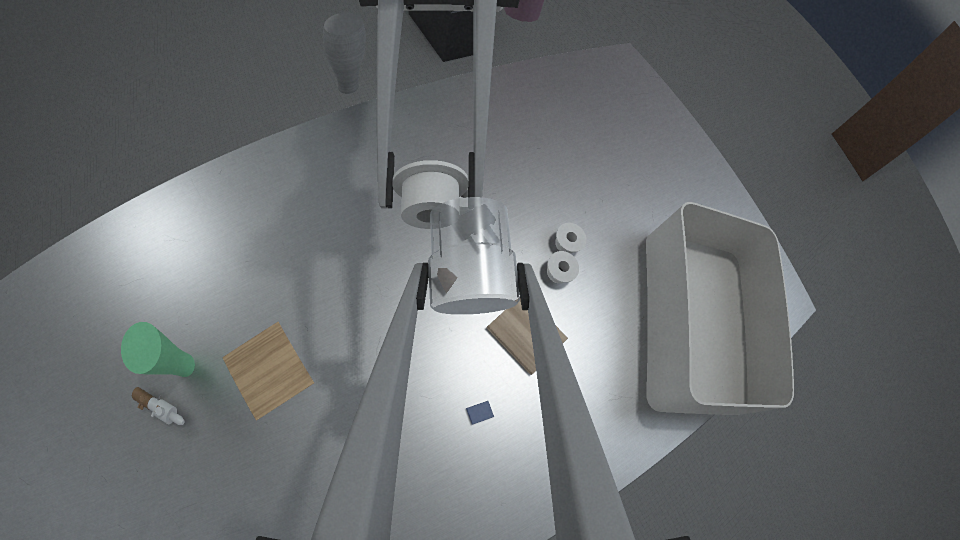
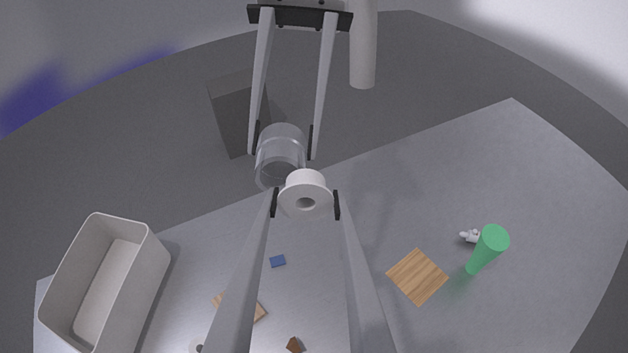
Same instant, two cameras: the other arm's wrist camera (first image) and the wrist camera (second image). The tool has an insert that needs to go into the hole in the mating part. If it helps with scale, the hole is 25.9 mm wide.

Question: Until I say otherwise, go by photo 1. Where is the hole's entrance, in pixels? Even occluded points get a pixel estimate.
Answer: (468, 213)

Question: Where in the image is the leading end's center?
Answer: (430, 216)

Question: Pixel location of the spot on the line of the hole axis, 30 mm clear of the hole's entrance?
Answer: (464, 153)

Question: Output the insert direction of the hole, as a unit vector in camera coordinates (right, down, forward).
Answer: [0.07, 0.96, -0.26]

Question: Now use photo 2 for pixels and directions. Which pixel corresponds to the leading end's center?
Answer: (305, 183)

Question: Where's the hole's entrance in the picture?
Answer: (279, 177)

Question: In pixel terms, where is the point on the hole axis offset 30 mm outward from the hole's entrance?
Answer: (277, 212)

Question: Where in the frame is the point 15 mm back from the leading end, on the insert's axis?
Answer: (305, 200)

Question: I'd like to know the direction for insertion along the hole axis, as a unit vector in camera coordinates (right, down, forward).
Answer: [-0.05, -0.64, 0.77]

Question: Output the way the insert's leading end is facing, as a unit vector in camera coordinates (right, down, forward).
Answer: [-0.02, -0.70, 0.72]

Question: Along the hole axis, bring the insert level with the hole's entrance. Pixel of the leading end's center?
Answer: (305, 182)

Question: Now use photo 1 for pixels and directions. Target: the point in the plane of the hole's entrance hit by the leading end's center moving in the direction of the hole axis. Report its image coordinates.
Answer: (430, 218)

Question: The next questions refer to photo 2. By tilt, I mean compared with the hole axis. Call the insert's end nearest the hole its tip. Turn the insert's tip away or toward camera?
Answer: away

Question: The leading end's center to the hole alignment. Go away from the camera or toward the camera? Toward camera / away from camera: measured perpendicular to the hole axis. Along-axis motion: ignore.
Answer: toward

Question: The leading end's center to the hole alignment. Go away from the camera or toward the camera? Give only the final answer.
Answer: toward

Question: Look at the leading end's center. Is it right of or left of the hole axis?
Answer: right

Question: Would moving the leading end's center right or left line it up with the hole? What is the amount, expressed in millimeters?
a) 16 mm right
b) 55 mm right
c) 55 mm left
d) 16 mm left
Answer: d
